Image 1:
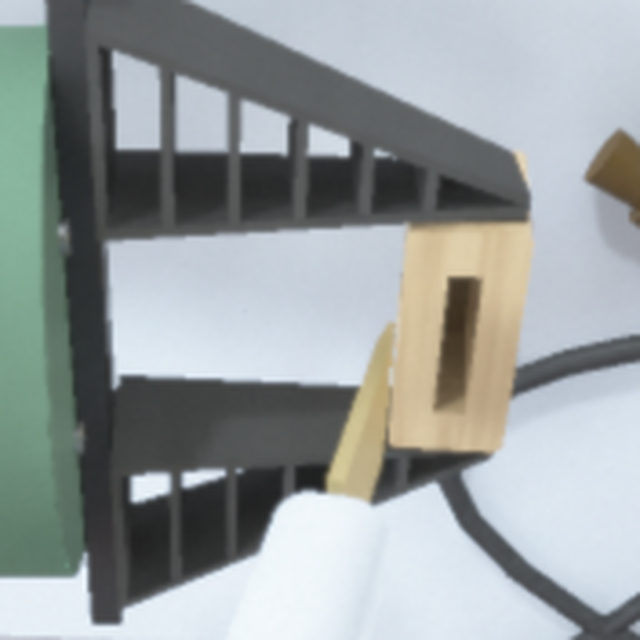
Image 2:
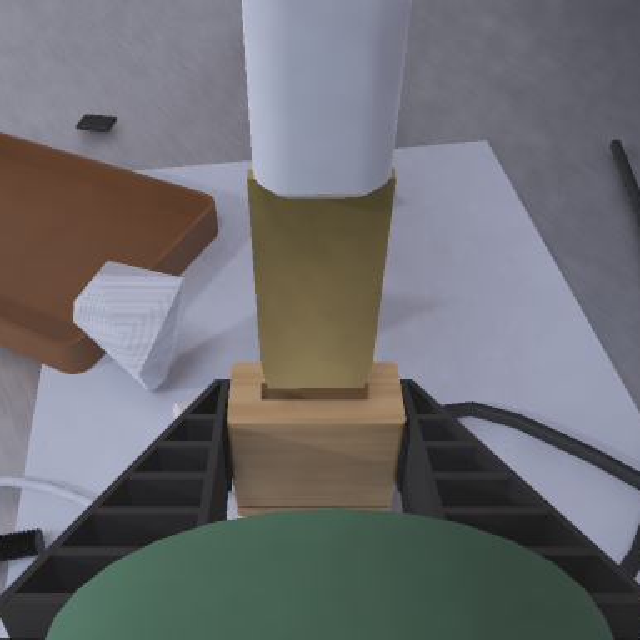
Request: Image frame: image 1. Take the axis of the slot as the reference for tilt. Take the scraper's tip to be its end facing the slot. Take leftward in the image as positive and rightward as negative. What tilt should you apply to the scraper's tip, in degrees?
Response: 7°
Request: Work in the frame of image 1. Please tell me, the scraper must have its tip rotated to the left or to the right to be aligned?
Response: To the left.
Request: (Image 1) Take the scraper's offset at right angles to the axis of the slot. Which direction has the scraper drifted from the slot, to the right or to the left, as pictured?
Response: It has drifted to the left.
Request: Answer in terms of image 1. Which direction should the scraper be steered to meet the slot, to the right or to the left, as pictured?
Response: It should be steered to the right.
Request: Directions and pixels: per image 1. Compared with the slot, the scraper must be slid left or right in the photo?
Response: Right
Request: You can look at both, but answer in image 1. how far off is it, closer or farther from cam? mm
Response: closer, 1.2 mm
